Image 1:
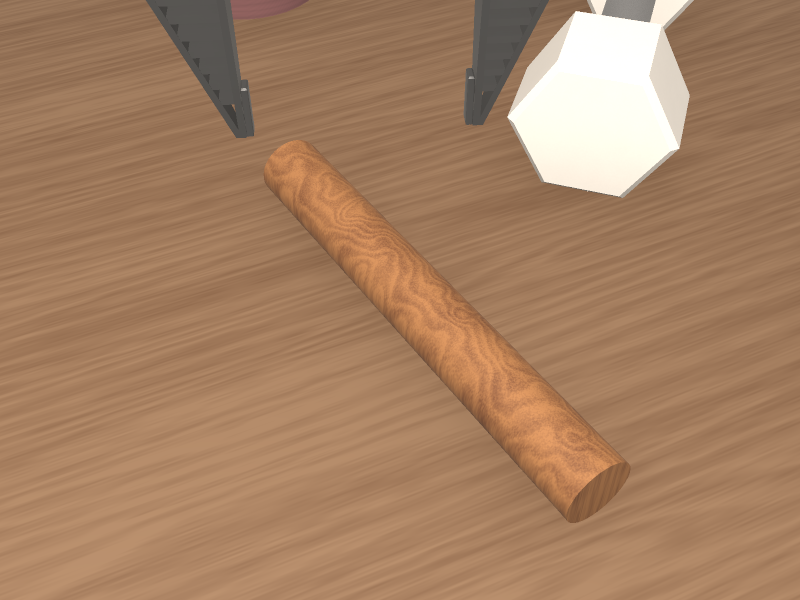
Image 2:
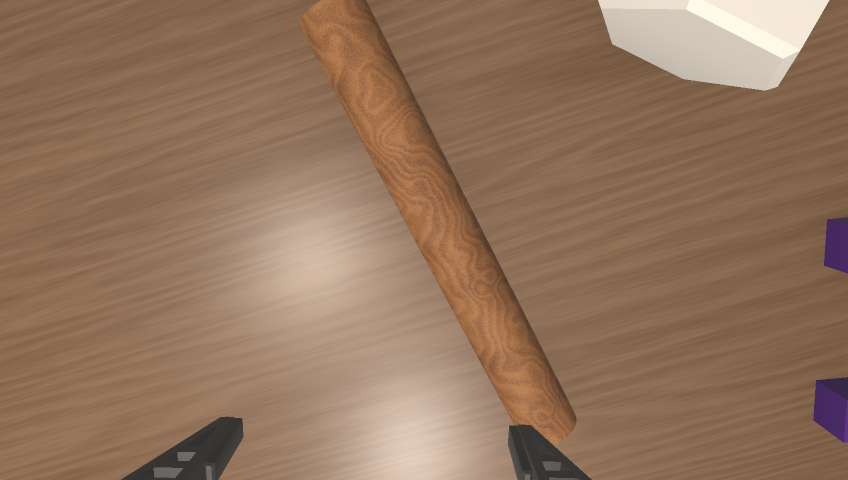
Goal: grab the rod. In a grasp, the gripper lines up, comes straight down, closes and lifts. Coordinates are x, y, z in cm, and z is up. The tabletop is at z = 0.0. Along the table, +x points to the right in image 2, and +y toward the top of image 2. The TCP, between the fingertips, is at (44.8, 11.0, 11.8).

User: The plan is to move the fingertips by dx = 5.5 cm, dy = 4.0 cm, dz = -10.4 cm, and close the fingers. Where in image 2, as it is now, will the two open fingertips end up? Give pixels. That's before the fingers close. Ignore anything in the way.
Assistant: (454, 197) and (599, 201)

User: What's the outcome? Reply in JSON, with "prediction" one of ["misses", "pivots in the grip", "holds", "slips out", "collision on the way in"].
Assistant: {"prediction": "collision on the way in"}

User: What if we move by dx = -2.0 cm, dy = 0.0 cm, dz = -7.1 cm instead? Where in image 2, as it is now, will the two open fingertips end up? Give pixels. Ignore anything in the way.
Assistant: (258, 315) and (422, 320)

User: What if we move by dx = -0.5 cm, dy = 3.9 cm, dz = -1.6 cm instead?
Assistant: (232, 246) and (482, 254)

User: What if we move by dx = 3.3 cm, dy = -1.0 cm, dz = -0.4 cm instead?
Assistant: (388, 454) and (639, 461)

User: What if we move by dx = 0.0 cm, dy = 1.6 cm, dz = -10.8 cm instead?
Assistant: (328, 249) and (468, 254)
